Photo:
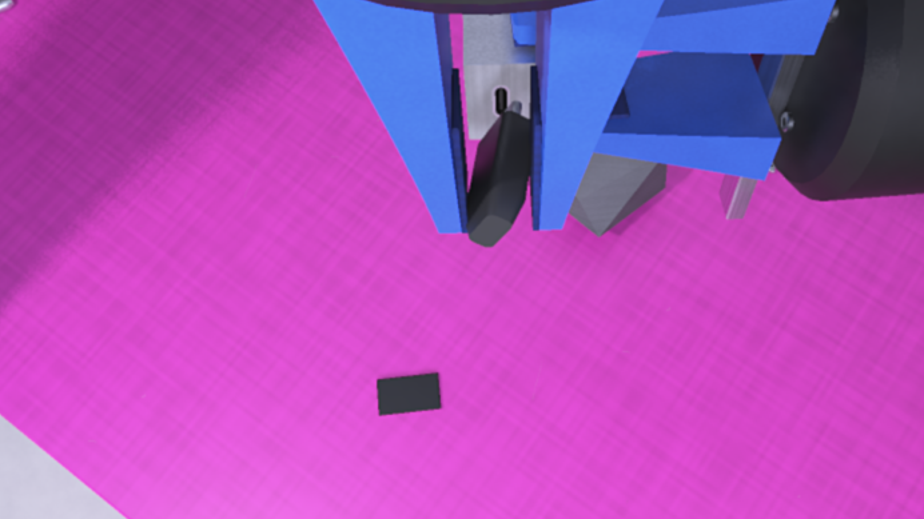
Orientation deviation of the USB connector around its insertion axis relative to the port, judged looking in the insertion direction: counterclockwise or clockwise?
clockwise
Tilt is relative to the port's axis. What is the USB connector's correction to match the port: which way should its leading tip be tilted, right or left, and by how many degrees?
Left, 9 degrees
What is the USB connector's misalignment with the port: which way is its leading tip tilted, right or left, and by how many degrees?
Right, 9 degrees
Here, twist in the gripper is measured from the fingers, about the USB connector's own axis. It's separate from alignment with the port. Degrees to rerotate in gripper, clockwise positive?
-30°
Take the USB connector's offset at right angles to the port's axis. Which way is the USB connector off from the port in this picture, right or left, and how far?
Right, 2.0 mm
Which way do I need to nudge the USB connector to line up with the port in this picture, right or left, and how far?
Left, 2.0 mm
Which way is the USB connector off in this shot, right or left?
It's off to the right.
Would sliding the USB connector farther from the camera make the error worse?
No
